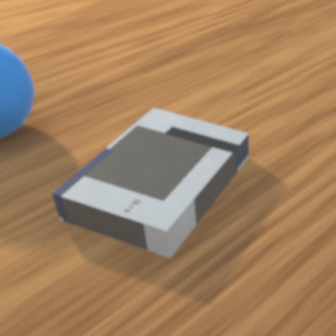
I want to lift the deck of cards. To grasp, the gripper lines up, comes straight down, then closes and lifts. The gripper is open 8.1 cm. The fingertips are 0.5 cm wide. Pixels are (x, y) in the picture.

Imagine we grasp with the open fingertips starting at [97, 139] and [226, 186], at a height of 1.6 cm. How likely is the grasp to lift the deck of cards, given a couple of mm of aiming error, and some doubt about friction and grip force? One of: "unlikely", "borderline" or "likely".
borderline
